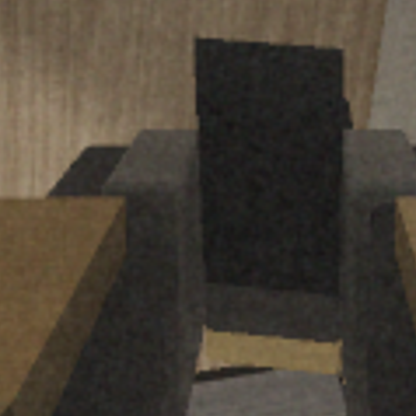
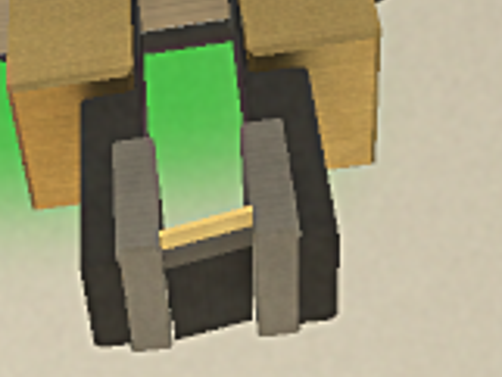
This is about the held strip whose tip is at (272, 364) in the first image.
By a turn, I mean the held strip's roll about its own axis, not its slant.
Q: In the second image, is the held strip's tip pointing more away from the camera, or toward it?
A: Toward
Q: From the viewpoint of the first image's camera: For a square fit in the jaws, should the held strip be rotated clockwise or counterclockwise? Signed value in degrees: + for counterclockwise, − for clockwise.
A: 9
